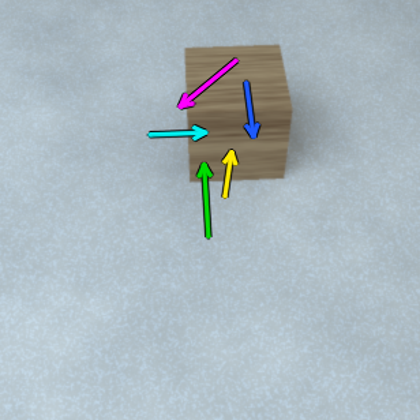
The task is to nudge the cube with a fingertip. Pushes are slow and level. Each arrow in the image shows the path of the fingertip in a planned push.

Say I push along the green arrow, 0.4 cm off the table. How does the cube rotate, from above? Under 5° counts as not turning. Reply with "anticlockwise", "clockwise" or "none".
clockwise
